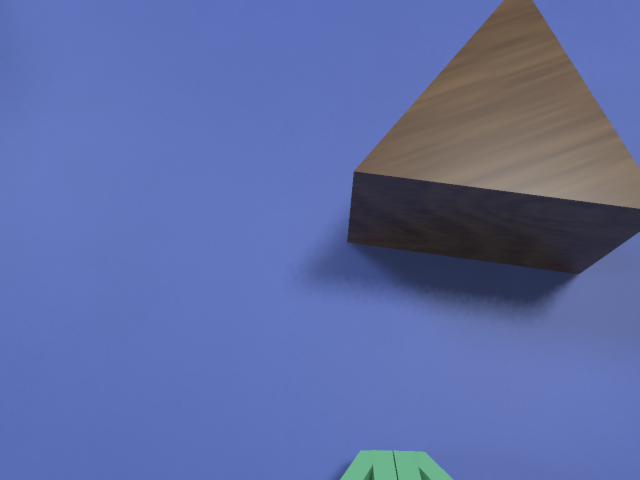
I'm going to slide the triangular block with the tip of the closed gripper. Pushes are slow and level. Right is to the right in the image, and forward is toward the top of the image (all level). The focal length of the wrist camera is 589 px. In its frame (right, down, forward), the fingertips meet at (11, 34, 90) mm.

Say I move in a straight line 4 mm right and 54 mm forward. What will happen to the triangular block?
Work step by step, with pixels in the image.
The push goes from (392, 461) to (402, 147).
In the image, it goes mostly up.
The center of mass is at (486, 162). Projected to the push's height, it's at (472, 187).
The push's line passes left of the center of mass.
Pushing up, left of the center of mass, turns it clockwise.
Answer: It slides, and turns clockwise by about 45° (seen from above).
